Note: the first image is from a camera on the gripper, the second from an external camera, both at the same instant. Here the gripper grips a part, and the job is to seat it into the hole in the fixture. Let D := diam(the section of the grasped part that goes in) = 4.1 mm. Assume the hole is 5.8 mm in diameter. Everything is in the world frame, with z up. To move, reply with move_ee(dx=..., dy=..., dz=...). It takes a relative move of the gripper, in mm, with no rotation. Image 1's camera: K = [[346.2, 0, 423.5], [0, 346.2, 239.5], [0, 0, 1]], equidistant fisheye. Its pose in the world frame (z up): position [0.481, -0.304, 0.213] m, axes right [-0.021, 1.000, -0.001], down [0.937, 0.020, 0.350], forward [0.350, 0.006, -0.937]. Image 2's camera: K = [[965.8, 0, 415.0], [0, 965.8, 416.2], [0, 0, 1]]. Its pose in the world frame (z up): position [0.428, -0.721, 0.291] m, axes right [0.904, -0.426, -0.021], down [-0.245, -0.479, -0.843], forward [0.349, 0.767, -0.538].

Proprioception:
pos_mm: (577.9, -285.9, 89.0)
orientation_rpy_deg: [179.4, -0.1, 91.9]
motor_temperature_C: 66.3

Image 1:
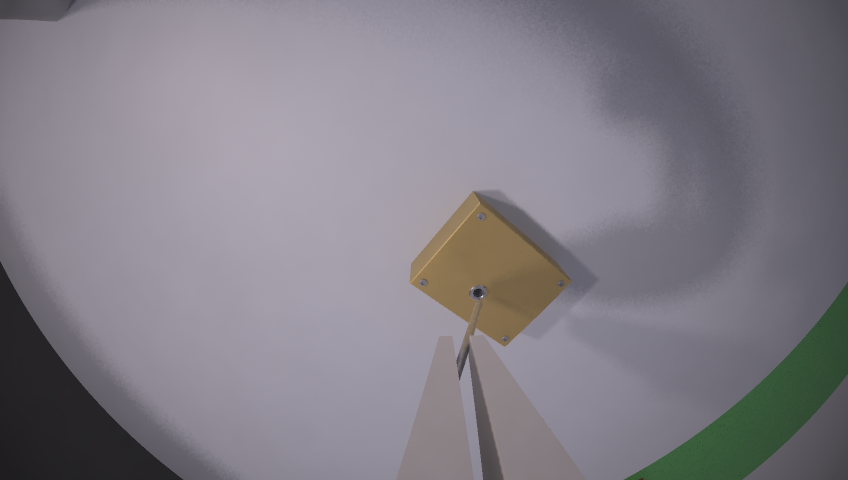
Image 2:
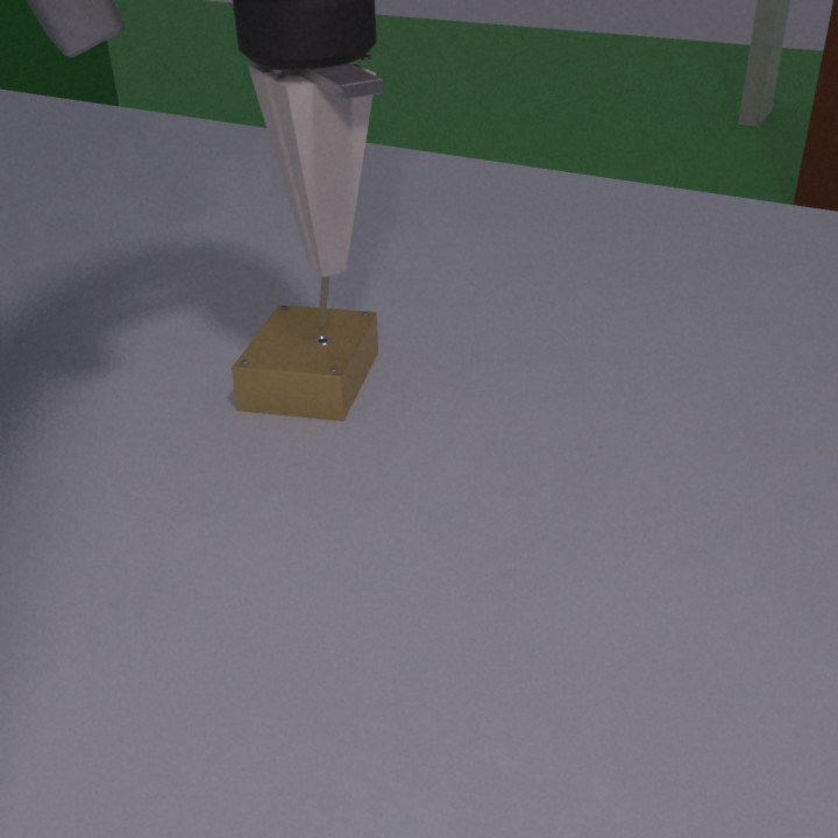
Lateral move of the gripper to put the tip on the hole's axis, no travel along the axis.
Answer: move_ee(dx=0.4, dy=-0.5, dz=0.0)
